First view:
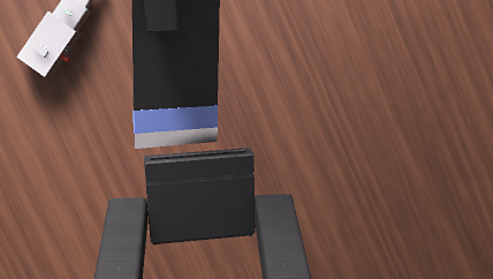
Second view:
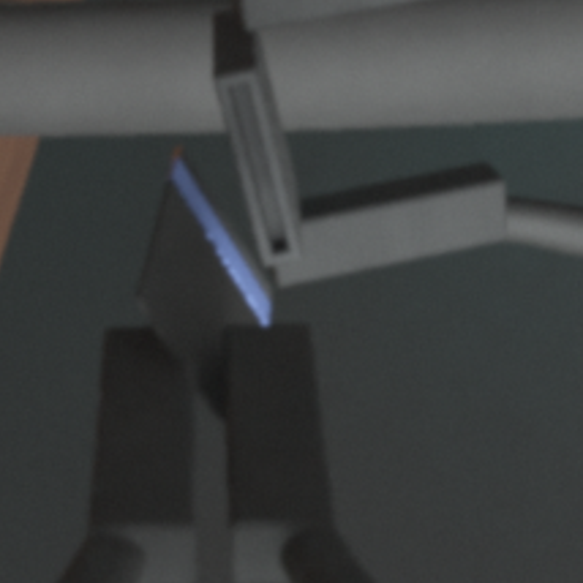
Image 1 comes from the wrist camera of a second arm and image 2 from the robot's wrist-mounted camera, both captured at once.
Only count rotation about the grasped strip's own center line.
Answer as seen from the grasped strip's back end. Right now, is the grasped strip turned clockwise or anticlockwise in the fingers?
anticlockwise
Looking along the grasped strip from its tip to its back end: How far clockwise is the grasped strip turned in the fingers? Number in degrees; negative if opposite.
29
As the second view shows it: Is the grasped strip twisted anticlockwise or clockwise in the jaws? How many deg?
29° anticlockwise
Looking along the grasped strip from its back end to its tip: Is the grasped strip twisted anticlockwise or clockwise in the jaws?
anticlockwise
